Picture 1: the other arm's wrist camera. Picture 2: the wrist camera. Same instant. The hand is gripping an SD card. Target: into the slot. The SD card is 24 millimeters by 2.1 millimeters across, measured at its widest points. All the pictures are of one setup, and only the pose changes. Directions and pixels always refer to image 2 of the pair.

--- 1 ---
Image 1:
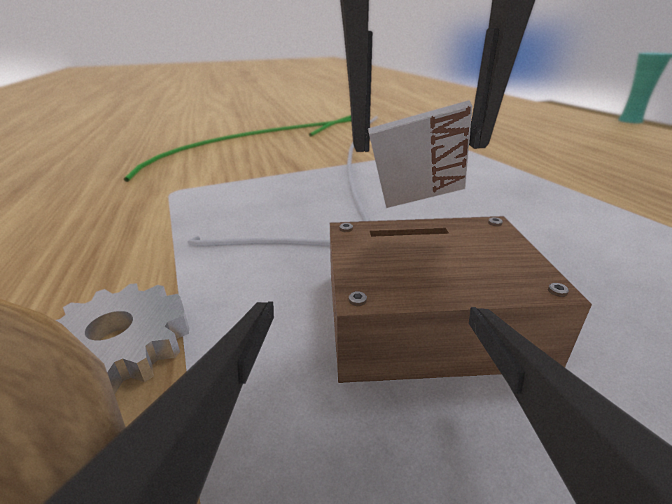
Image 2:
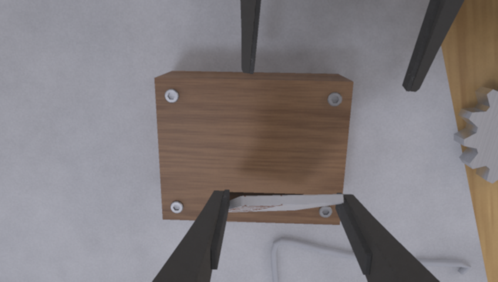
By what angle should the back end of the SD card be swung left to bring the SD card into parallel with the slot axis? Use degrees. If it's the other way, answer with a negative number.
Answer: 15

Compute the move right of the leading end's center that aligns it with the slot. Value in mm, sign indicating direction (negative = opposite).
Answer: 3

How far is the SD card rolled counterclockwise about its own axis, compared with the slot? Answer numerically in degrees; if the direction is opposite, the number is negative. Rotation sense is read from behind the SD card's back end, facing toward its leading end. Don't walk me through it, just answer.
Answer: 0

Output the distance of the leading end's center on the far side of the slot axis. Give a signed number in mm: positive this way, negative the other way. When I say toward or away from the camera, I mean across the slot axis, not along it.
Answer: -3

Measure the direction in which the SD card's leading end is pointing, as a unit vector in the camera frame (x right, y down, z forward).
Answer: [-0.23, 0.23, 0.94]

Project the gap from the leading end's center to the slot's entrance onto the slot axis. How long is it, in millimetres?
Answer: 14 mm

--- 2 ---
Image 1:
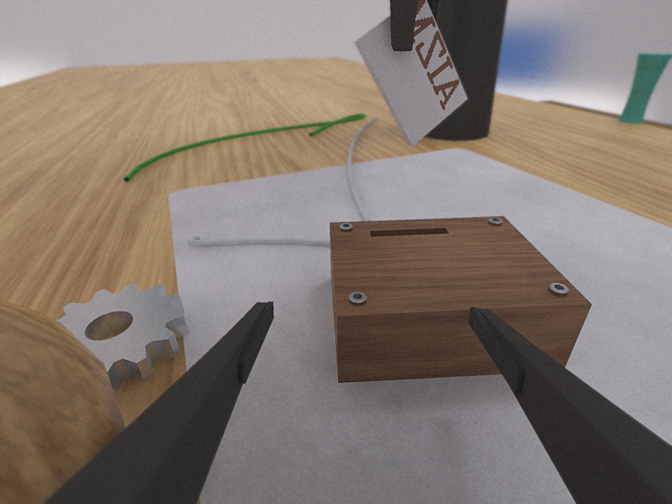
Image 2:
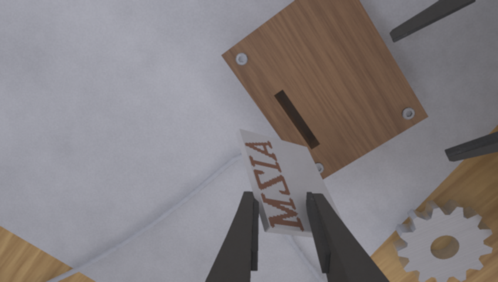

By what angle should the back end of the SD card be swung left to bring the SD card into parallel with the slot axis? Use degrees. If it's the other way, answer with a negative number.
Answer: 16

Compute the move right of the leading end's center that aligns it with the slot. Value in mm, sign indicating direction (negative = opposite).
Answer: 9

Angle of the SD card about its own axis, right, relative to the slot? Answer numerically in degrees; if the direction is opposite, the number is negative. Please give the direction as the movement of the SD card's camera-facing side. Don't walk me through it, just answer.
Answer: -27

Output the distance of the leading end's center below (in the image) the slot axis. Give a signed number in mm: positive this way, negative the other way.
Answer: -3

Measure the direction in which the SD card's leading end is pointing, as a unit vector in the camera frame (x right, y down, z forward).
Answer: [-0.22, -0.68, 0.70]

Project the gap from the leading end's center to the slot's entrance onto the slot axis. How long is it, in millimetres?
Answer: 34 mm

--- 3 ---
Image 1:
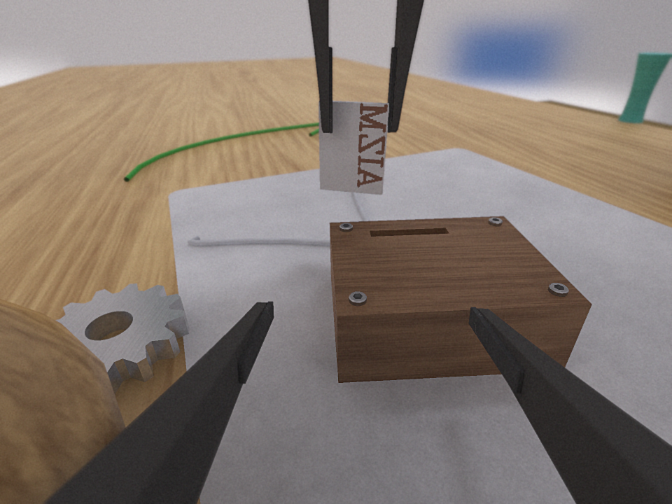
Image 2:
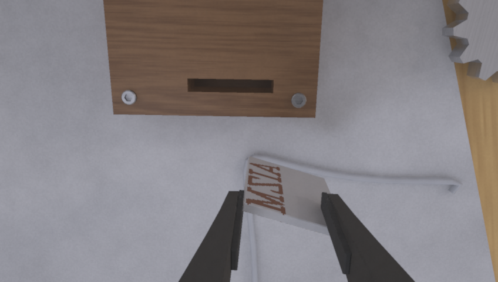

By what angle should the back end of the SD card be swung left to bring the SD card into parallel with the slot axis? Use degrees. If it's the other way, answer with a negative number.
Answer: -1

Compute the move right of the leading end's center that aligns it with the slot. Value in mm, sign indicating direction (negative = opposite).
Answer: -17

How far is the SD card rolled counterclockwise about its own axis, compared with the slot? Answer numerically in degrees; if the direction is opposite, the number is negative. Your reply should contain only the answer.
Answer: -16

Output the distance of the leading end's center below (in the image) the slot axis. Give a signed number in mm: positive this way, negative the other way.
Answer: 25

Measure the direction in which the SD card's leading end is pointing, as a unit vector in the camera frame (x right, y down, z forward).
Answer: [0.03, -0.28, 0.96]

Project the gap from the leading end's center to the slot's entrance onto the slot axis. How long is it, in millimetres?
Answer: 5 mm

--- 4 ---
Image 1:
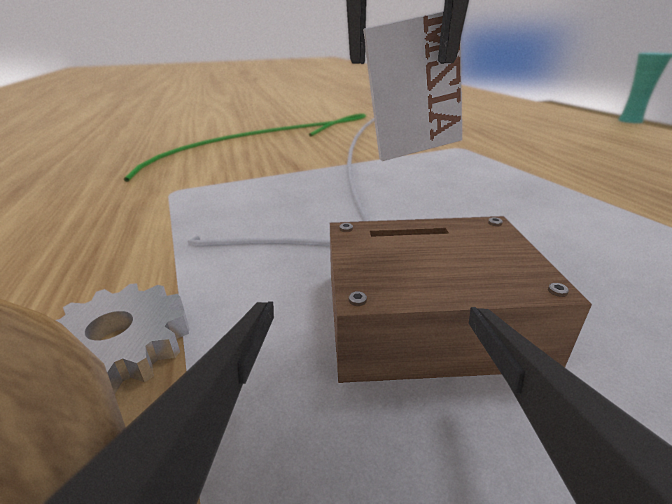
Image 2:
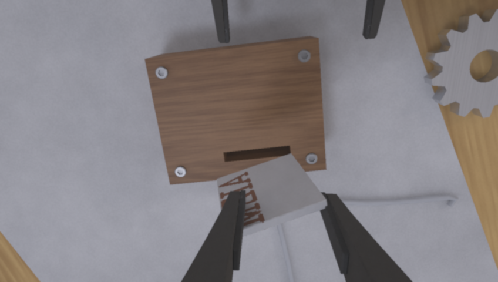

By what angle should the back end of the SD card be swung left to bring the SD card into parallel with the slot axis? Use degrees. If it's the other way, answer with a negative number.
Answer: 10

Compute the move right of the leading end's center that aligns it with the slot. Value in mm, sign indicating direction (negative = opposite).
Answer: 1

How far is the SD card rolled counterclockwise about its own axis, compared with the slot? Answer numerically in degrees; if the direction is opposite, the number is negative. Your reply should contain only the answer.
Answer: 10

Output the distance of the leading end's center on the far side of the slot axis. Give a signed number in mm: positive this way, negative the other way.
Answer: -6

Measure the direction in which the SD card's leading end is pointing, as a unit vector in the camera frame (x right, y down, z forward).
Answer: [-0.14, -0.29, 0.95]

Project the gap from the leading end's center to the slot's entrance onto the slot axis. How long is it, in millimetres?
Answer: 29 mm

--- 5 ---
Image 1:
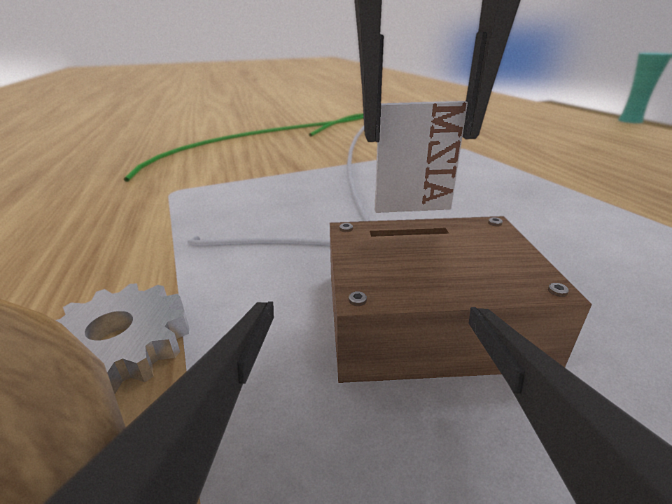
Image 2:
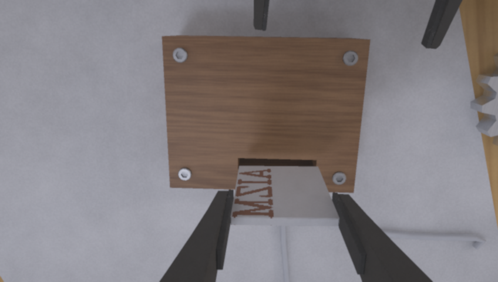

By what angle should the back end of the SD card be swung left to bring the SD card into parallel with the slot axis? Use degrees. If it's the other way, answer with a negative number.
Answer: 0

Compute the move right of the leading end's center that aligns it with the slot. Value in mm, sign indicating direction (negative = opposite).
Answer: 0

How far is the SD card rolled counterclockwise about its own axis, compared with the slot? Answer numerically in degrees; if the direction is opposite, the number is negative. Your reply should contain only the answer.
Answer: 1

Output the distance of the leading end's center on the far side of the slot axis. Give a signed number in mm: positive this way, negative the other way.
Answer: -2

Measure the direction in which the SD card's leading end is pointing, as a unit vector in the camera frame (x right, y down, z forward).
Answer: [0.03, -0.29, 0.96]

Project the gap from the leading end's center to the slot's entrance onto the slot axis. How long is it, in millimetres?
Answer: 9 mm
